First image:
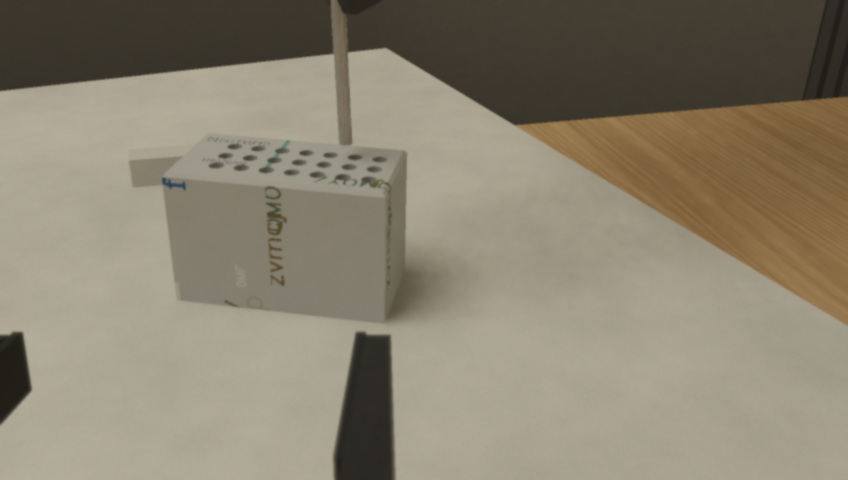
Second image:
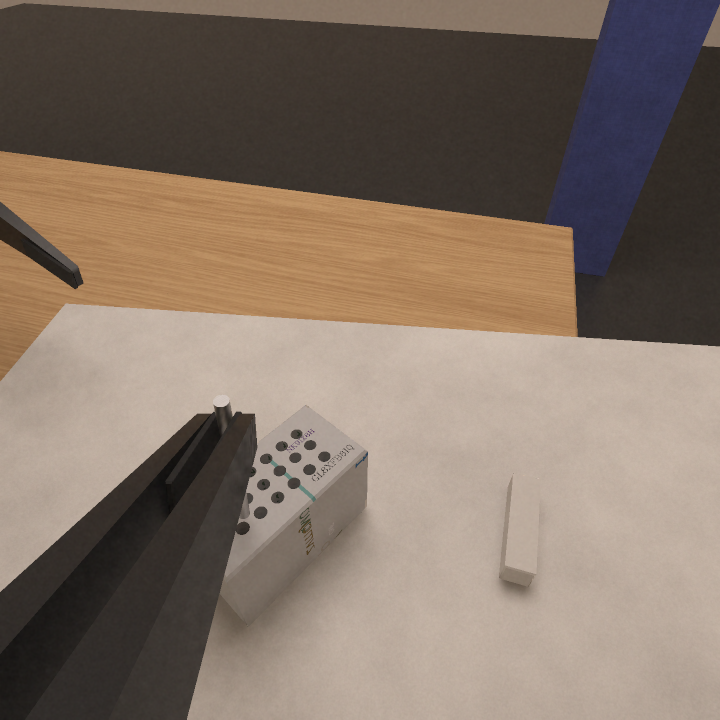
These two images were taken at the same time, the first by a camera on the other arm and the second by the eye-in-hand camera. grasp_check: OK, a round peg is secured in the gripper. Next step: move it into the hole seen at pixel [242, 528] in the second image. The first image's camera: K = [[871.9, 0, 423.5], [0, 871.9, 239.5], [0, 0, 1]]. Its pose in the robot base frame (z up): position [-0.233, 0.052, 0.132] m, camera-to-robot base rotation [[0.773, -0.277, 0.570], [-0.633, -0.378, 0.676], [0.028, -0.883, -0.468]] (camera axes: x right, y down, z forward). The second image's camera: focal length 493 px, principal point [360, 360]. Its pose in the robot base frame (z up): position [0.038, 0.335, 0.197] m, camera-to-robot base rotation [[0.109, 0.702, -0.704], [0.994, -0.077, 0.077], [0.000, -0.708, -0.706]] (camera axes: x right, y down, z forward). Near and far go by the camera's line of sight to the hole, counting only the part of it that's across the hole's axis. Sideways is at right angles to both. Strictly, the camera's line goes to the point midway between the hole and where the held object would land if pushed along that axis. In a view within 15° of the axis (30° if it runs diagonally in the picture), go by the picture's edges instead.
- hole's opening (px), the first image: [355, 157]
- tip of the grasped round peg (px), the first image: [345, 143]
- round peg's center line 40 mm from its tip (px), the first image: [339, 33]
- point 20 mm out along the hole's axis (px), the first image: [354, 105]
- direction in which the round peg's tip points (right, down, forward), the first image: [0.01, 0.91, 0.42]
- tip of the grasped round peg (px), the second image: [243, 513]
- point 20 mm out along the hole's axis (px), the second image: [233, 503]
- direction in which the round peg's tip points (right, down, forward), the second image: [-0.07, 0.71, 0.70]
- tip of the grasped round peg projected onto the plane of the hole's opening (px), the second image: [246, 520]
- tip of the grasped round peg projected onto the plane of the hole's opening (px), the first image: [345, 158]
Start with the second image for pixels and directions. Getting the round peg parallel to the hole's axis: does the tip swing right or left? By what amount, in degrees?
right, 4 degrees
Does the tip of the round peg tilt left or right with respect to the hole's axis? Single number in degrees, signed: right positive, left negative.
-4
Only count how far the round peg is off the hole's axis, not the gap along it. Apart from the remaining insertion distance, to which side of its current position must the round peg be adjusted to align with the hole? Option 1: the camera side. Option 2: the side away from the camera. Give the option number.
1
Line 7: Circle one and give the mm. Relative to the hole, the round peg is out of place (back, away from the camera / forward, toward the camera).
Back, away from the camera, 2.7 mm
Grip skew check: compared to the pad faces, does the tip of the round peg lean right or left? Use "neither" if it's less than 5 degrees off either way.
neither
